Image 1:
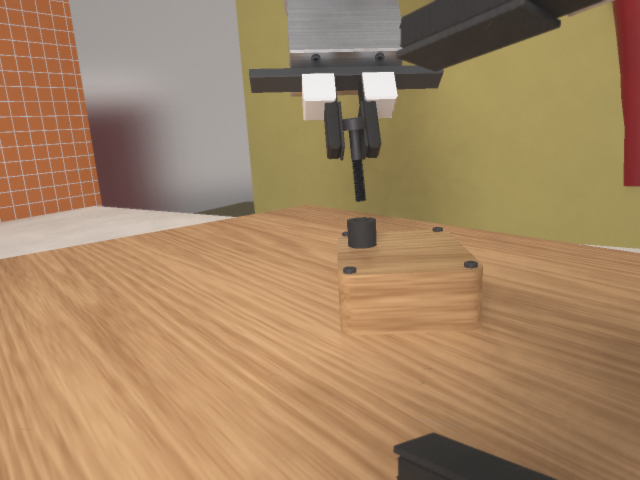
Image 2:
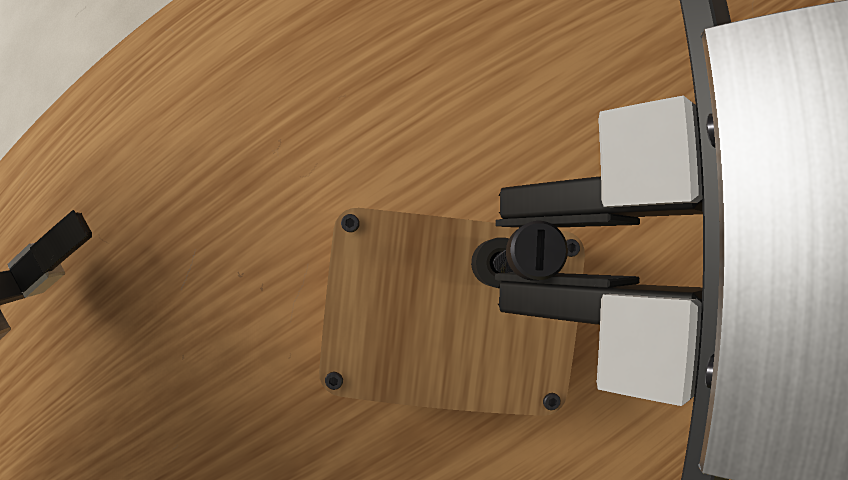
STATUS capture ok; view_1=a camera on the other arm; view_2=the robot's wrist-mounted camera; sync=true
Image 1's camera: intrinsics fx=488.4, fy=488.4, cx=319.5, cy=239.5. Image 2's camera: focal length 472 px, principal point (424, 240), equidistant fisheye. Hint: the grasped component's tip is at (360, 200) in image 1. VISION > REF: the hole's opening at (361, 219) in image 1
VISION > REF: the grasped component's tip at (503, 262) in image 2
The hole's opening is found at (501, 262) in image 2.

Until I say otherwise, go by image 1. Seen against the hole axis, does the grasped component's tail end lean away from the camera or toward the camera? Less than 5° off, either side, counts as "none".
none
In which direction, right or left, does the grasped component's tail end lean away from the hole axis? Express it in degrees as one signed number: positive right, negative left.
-3
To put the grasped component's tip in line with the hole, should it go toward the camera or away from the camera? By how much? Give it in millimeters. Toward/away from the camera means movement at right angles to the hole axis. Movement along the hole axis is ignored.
Away, 1.1 mm
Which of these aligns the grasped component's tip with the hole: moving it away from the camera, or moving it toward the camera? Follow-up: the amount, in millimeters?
Away, 1.1 mm
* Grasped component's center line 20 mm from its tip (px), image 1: (357, 162)
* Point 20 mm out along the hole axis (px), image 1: (359, 182)
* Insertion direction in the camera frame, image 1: [0.06, 0.97, 0.23]
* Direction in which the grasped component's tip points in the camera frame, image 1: [0.11, 0.97, 0.23]
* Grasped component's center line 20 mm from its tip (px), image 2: (517, 257)
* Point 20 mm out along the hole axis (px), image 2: (514, 262)
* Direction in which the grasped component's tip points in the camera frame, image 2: [0.00, 0.10, 0.99]
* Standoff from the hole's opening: 10.5 mm
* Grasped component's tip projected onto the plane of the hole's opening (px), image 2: (497, 262)
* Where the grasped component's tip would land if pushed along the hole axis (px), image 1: (361, 220)
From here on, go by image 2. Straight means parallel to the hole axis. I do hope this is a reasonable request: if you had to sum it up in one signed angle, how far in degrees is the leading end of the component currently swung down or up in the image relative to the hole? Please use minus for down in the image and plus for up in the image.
-3°
